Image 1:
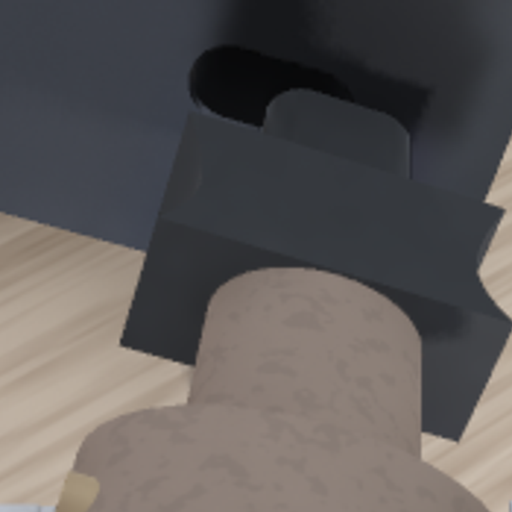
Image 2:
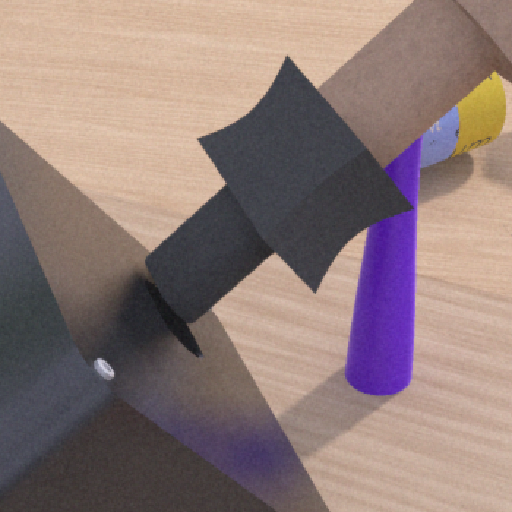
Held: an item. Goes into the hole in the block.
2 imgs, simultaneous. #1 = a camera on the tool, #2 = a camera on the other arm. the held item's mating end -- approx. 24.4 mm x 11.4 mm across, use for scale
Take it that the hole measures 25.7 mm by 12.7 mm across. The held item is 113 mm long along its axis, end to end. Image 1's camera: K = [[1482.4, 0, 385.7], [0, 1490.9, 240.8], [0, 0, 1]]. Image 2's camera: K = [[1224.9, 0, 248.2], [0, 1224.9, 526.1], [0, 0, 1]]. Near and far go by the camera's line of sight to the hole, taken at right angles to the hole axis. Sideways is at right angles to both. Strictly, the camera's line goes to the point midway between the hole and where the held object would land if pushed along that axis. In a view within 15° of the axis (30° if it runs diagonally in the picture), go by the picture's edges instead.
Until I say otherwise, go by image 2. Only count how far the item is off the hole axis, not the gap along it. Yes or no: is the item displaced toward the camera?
No
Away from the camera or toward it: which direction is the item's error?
Away from the camera.
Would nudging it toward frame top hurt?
Yes
